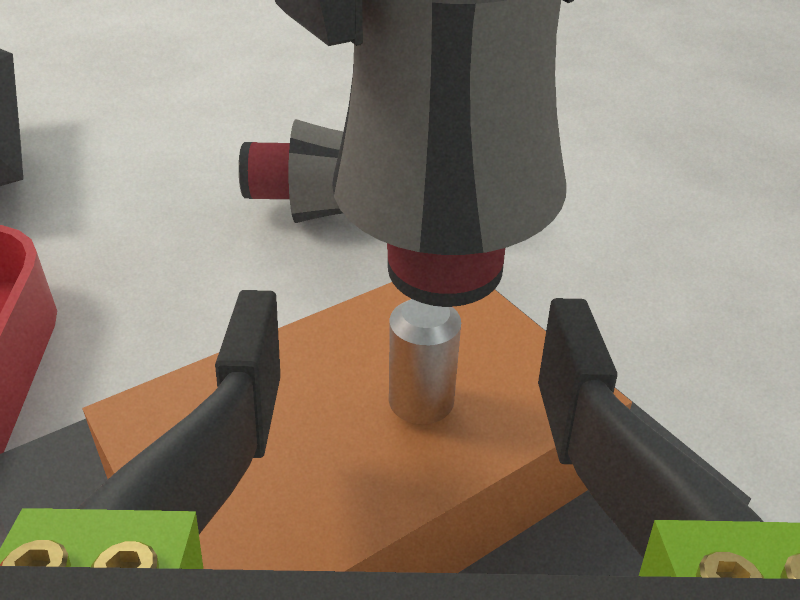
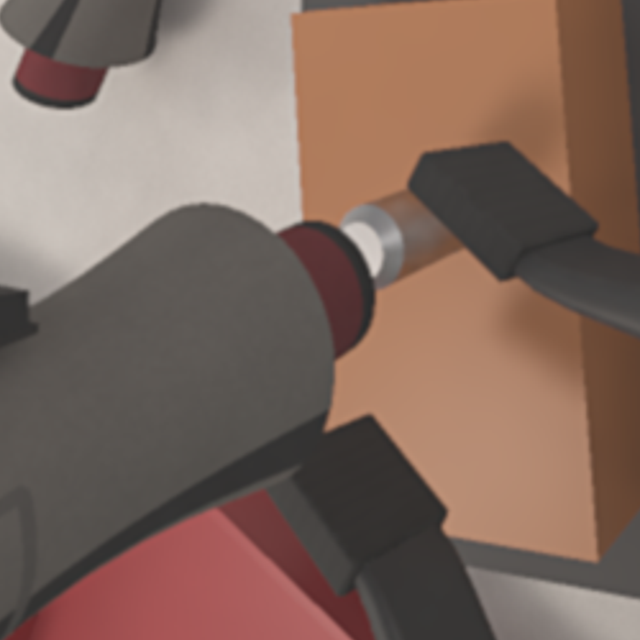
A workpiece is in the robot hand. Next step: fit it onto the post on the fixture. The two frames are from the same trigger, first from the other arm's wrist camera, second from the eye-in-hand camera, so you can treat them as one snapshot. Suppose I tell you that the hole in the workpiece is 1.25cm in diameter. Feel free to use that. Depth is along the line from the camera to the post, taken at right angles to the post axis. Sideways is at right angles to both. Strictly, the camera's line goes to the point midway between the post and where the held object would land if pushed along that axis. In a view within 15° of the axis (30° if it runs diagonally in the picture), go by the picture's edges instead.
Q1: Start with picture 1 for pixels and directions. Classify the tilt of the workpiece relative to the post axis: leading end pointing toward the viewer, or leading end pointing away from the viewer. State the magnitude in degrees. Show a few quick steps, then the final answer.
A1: If it were straight, the workpiece would be seen about 53° from end-on
It's seen about 49° from end-on
Its tail end leans 53 - 49 = 4° toward the viewer, so its leading end points away from the viewer
So: away, 4 deg

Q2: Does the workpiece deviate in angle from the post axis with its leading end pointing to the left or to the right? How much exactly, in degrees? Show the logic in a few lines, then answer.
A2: Leading end at (445, 268)
30 mm back along its center line: (452, 89)
If it were straight, that would be at (457, 82)
The difference has a component of 5.1 px to the left
At about 7.86 px/mm, that's 5.1 / 7.86 = 0.6 mm
Its tail end leans asin(0.6 / 30) = 1° that way, so its leading end points to the right
So: right, 1 deg

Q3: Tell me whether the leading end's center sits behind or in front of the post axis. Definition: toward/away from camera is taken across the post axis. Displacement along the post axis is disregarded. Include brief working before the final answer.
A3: Picture 1: leading end at (445, 268), post at (425, 311)
Picture 2: leading end at (321, 287), post at (359, 251)
Let g be the gap along the axis, d the offset away from picture 1's camera, and s the offset to the right in picture 1
s ≈ 2.7 mm
In picture 1 it looks 6.8 mm out along the axis: 0.76 g + 0.65 d - 0.01 s = 6.8
In picture 2 it looks 2.2 mm across the axis (down is positive): -0.85 d - 0.53 s = 2.2
Solving: g = 12.6 mm, d = -4.3 mm
So: in front

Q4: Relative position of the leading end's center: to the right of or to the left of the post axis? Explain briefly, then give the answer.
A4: Leading end at (445, 268), post at (425, 311)
Gap along the axis ≈ 12.6 mm
Pushed straight on, it lands at (440, 329)
Its miss has a component of 16.0 px to the right
Scale that way ≈ 6.04 px/mm
Offset = 16.0 / 6.04 = 2.6 mm
So: right

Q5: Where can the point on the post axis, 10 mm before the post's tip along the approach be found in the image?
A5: (428, 264)

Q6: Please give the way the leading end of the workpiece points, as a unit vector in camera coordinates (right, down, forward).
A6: [0.01, 0.72, 0.69]

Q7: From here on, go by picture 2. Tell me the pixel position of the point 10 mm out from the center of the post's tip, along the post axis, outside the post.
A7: (306, 274)

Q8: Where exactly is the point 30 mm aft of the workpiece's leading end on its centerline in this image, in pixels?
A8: (108, 408)

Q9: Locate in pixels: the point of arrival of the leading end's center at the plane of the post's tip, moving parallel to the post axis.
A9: (387, 256)

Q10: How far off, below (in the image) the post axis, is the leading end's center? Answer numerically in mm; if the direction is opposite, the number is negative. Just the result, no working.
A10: +2.2
